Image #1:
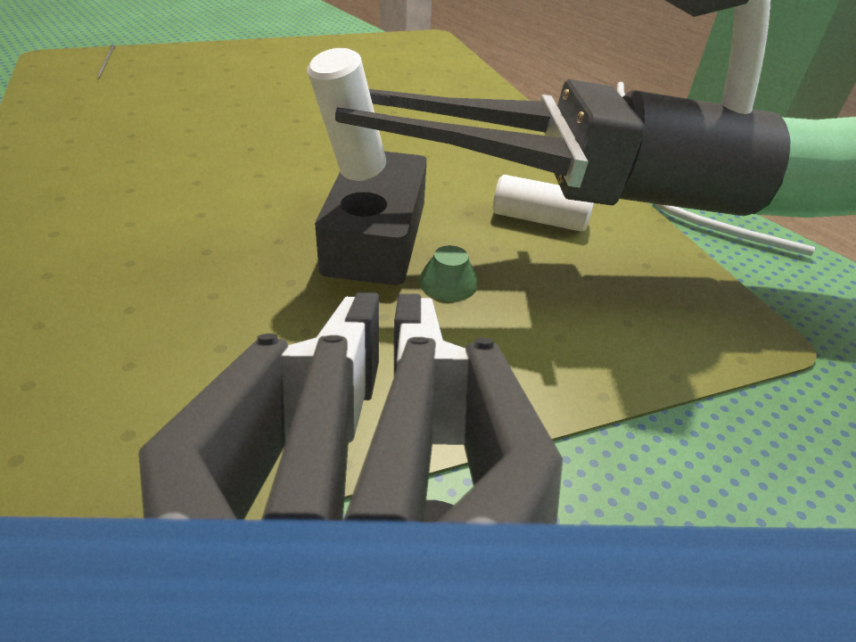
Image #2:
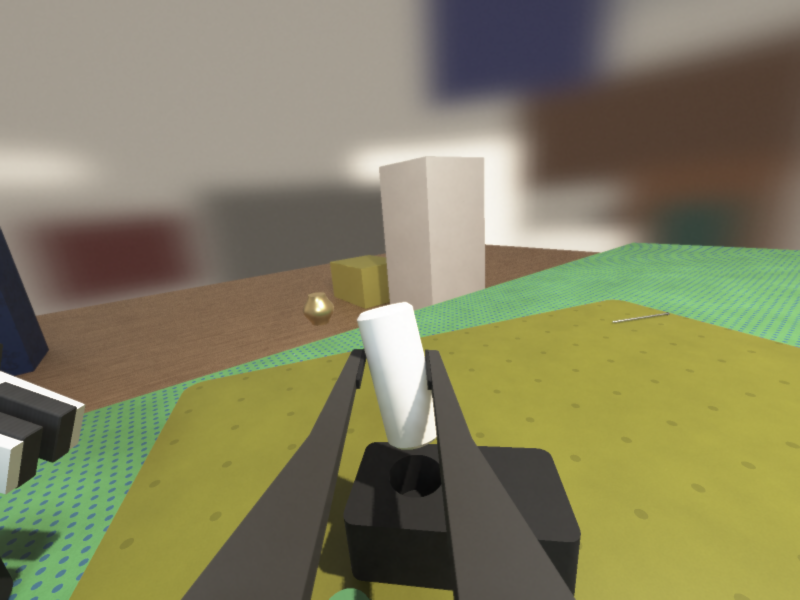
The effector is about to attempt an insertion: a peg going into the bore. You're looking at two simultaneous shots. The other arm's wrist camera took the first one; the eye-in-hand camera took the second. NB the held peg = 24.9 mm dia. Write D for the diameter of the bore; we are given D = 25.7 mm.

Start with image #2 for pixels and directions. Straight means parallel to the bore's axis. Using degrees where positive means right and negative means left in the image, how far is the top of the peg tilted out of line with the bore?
-10°
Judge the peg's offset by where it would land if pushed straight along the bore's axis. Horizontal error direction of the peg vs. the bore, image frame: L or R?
R
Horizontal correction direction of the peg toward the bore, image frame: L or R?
L
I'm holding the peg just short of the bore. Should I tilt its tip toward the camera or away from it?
Away from the camera.
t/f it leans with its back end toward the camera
false
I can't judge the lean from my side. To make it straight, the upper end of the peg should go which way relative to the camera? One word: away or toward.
toward
